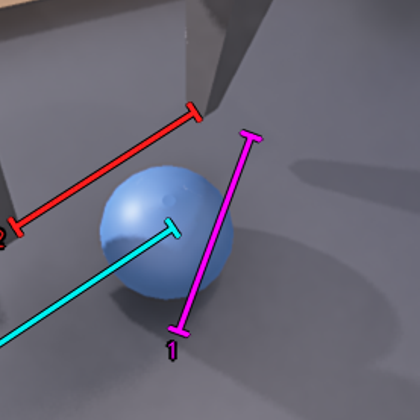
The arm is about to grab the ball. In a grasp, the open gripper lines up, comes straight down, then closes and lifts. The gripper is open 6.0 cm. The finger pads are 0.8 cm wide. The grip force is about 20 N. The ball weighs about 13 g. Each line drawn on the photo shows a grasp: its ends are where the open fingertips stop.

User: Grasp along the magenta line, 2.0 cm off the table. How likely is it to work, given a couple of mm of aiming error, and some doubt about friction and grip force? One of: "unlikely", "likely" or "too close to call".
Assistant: unlikely
